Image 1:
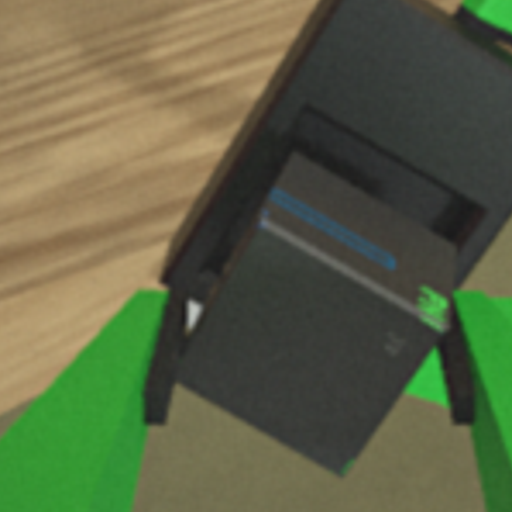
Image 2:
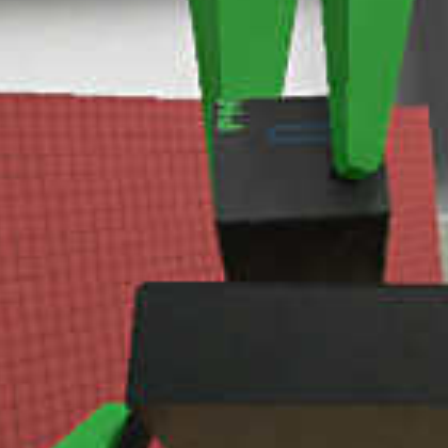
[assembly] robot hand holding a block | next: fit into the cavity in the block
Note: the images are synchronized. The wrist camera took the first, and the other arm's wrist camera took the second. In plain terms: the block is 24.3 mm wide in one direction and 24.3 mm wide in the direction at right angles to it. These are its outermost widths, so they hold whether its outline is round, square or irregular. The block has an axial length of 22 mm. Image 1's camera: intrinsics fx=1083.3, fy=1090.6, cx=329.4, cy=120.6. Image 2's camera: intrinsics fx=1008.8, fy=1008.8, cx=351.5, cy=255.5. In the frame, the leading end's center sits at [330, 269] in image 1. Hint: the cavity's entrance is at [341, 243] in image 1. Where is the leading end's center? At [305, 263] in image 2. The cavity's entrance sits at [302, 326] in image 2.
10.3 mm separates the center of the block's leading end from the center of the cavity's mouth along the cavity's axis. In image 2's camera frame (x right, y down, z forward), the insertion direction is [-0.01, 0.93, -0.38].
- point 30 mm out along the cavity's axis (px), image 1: [347, 352]
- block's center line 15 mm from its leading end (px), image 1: [311, 325]
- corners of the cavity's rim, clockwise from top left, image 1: [307, 113], [478, 212], [371, 363], [206, 274]
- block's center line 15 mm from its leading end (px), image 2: [300, 179]
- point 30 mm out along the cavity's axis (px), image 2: [308, 139]
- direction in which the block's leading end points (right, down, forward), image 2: [0.08, 0.86, -0.50]
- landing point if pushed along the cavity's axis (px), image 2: [303, 331]
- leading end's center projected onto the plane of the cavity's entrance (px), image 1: [329, 237]
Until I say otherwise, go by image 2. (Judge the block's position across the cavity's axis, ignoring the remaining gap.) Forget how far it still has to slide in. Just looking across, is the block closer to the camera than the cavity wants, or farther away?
farther away
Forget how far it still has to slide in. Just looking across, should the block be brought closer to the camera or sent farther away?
closer
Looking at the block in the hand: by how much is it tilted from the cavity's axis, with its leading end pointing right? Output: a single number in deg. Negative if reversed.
+5
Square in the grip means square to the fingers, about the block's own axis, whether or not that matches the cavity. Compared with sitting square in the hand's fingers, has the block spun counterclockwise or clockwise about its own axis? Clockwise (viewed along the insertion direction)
clockwise
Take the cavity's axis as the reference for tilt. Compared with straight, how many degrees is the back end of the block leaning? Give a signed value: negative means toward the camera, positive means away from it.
+8°
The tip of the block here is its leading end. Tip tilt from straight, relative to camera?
8° toward the camera.
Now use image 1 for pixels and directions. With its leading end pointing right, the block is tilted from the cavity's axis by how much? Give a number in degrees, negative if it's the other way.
+9
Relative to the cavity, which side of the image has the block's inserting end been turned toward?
Right
